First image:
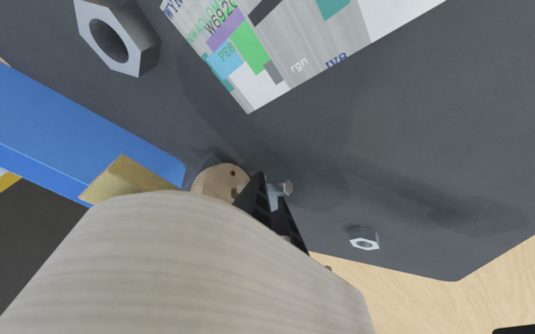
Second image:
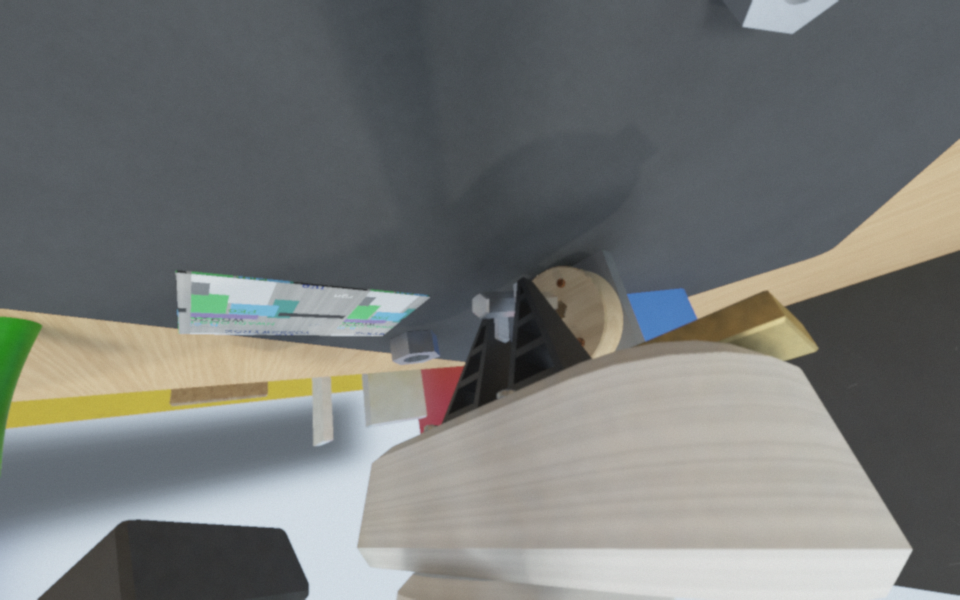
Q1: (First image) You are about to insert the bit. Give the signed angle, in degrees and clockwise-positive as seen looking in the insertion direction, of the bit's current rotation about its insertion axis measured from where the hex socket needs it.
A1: -4.9°

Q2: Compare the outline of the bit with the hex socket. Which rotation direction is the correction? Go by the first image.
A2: Clockwise

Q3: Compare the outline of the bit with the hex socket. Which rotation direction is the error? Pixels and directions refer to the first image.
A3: Counterclockwise

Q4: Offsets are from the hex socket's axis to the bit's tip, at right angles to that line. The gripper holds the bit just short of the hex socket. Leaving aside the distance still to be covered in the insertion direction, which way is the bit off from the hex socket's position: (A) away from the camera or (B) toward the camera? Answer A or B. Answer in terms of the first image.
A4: A

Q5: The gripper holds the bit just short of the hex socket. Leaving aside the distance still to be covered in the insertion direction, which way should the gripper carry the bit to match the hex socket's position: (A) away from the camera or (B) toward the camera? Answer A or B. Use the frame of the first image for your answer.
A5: B

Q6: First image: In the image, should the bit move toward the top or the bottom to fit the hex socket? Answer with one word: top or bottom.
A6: bottom

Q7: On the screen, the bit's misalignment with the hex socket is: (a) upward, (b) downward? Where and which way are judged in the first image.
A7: (a) upward

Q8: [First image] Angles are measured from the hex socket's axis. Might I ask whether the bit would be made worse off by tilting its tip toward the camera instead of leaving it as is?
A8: No

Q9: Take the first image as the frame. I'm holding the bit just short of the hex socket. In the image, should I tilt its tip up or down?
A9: Down

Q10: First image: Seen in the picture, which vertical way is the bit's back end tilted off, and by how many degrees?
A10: Down, 5.4°
